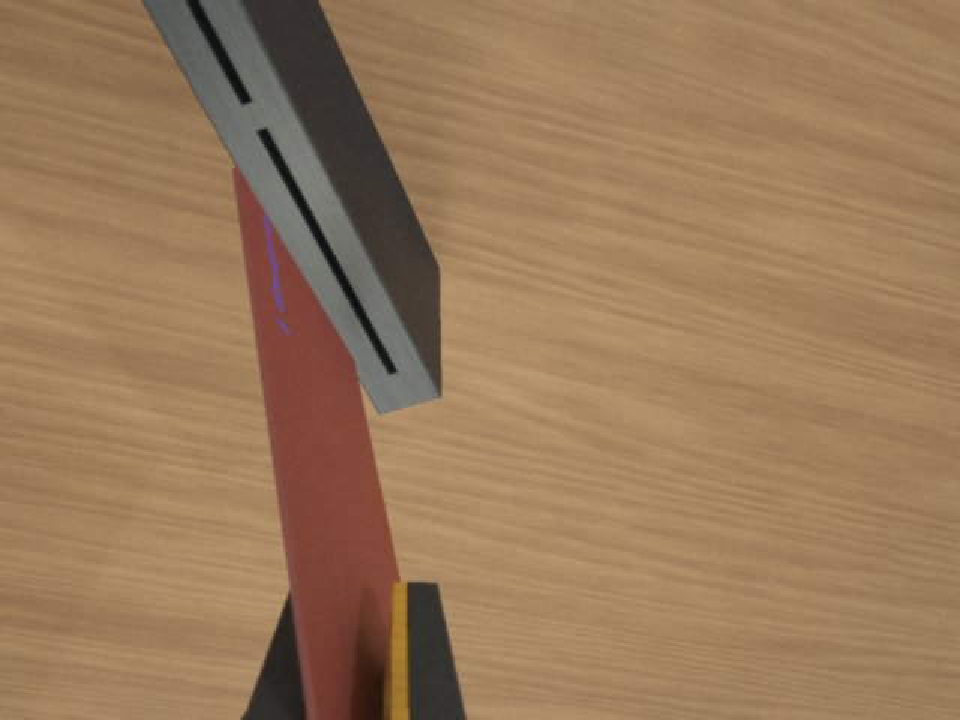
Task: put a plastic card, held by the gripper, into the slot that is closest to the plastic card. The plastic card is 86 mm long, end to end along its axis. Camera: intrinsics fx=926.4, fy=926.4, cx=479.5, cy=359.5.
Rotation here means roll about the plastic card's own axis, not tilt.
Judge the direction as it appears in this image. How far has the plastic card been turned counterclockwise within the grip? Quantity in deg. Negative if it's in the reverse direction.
19

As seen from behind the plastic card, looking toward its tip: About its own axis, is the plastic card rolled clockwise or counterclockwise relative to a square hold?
counterclockwise

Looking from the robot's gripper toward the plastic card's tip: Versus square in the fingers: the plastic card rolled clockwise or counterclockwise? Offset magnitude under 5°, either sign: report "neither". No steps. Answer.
counterclockwise

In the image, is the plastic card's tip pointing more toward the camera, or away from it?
away
